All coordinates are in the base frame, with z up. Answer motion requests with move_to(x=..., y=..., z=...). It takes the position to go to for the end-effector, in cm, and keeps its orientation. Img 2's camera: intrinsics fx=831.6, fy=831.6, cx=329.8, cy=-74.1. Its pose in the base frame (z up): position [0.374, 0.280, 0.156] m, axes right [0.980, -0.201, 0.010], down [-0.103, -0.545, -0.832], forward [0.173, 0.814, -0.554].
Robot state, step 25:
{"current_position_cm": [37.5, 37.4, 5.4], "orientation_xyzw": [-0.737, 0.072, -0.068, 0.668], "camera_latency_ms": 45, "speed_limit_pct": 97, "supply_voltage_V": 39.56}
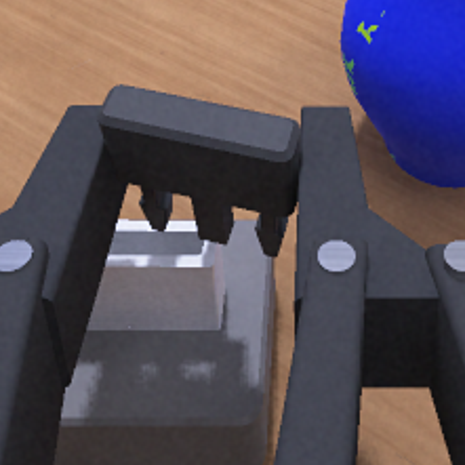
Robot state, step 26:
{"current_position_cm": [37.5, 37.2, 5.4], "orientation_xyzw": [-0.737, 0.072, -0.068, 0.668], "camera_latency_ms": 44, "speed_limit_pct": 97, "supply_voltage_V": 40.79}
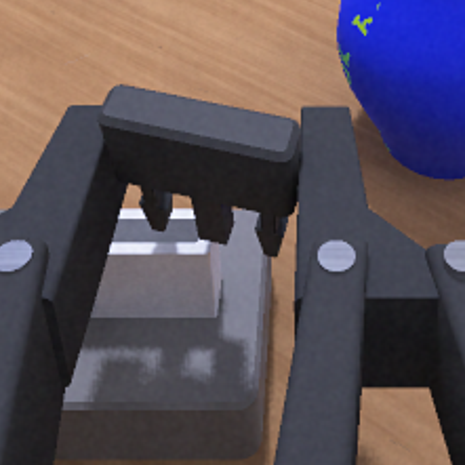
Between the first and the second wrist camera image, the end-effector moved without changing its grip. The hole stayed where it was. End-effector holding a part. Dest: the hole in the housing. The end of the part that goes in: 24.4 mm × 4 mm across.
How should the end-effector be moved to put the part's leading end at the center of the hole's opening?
move_to(x=36.0, y=37.8, z=5.0)

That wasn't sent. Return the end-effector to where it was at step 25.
move_to(x=37.5, y=37.4, z=5.4)
